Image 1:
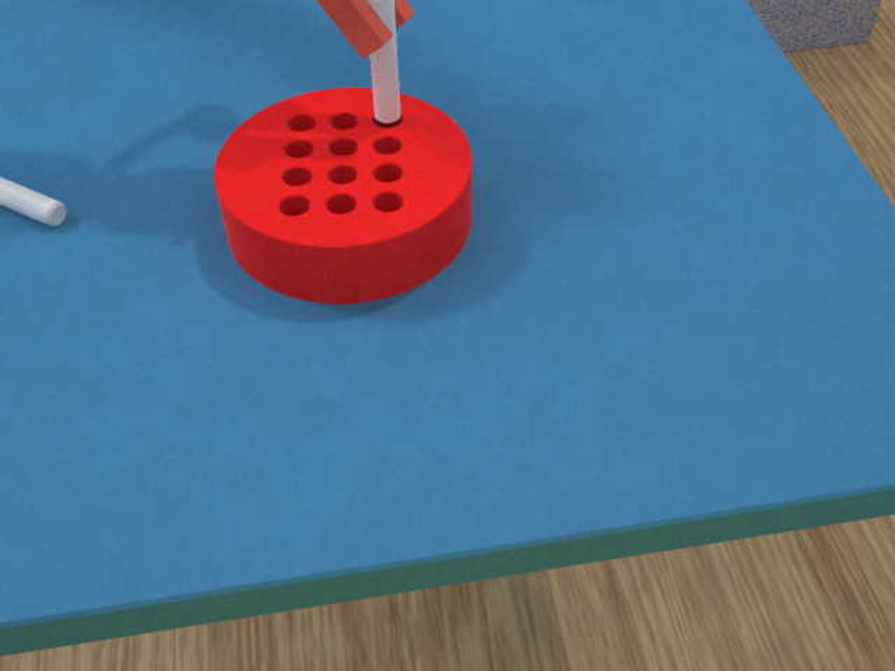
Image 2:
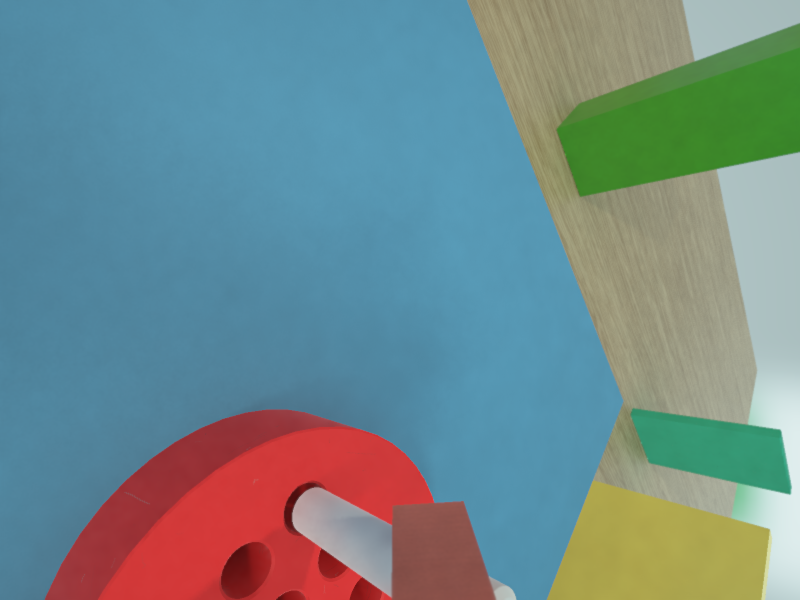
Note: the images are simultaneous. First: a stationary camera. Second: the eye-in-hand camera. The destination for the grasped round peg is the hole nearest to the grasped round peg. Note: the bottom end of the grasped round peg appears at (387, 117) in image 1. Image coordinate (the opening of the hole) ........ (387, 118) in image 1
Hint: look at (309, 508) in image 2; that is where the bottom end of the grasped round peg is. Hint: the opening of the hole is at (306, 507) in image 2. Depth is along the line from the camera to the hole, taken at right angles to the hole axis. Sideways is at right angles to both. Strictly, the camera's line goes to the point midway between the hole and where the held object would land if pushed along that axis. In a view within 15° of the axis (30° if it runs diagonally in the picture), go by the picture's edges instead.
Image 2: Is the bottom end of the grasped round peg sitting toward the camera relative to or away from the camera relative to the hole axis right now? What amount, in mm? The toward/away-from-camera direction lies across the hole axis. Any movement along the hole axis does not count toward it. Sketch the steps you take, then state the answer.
Image 2: tip at (309, 508), hole at (306, 507)
Image 1: tip at (387, 117), hole at (387, 118)
Let g be the gap along the axis, d the offset away from image 2's camera, and s the offset downward in image 2
s ≈ -0.2 mm
In image 2 it looks 1.1 mm out along the axis: 0.61 g + 0.79 d = 1.1
In image 1 it looks 0.8 mm out along the axis: 0.82 g - 0.55 d - 0.15 s = 0.8
Solving: g = 1.2 mm, d = 0.4 mm
Answer: Away, 0.4 mm
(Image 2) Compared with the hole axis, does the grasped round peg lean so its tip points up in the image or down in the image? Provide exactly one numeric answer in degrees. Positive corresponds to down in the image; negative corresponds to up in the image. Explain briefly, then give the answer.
Tip at (309, 508)
30 mm back along its center line: (355, 536)
If it were straight, that would be at (355, 537)
The difference has a component of 0.0 px down in the image
At about 3.29 px/mm, that's 0.0 / 3.29 = 0.0 mm
Its tail end leans asin(0.0 / 30) = 0° that way
Answer: 0
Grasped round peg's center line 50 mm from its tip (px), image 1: (383, 50)
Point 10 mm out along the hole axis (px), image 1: (386, 105)
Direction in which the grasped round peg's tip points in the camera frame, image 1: [0.02, 0.68, 0.73]
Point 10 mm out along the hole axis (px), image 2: (320, 516)
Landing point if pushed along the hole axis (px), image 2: (307, 507)
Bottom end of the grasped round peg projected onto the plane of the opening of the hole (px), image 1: (388, 119)
